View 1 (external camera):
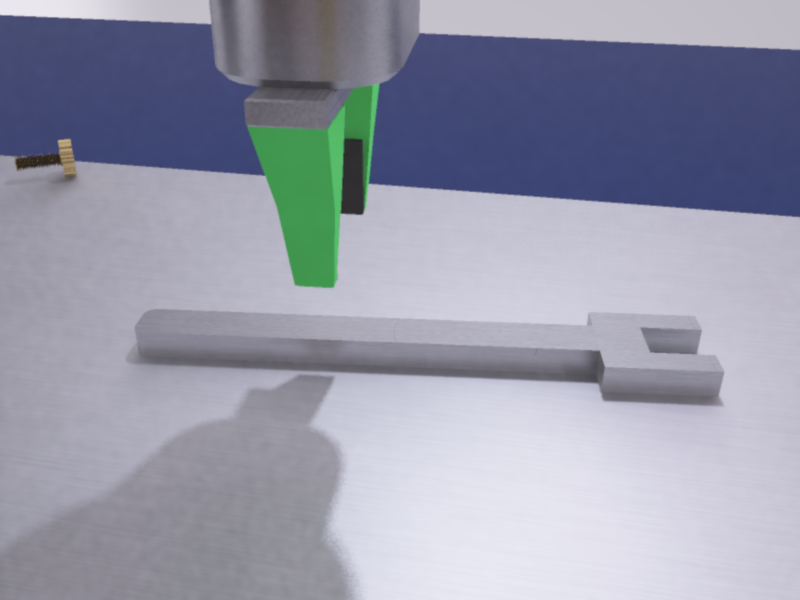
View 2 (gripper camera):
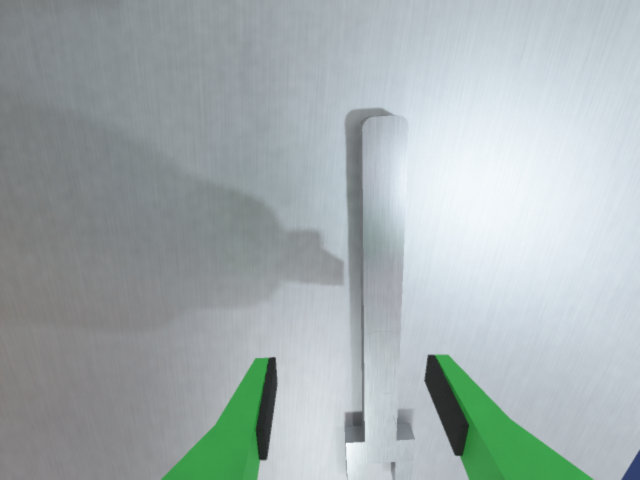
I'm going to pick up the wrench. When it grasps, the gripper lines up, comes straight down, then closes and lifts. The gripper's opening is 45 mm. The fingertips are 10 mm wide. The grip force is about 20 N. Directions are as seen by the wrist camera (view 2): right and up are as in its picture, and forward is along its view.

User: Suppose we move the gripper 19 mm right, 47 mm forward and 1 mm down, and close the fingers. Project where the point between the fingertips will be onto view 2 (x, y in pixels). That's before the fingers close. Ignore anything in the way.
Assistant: [382, 328]

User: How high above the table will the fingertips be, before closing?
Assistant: 4 mm

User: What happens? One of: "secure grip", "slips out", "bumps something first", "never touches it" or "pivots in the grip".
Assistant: secure grip

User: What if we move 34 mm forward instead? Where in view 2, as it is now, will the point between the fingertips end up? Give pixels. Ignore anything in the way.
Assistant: [343, 335]

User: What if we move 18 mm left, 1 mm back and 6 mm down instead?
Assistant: [291, 390]

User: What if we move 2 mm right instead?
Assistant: [357, 368]

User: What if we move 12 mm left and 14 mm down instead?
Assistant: [312, 416]

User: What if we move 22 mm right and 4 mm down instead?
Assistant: [423, 382]

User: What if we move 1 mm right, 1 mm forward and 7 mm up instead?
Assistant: [352, 342]

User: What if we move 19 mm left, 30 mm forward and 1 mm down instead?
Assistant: [296, 340]

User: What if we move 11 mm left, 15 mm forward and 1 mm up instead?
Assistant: [314, 349]
